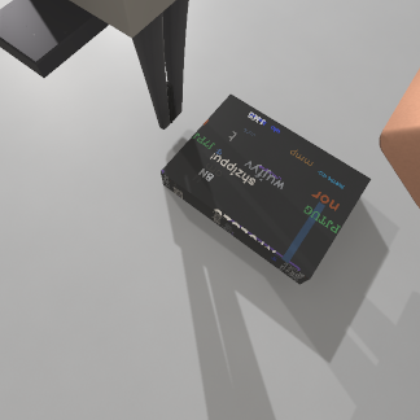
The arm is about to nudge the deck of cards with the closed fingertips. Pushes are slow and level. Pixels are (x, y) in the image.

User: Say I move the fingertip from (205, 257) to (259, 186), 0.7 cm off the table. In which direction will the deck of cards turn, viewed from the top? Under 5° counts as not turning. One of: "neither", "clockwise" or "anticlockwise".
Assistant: neither
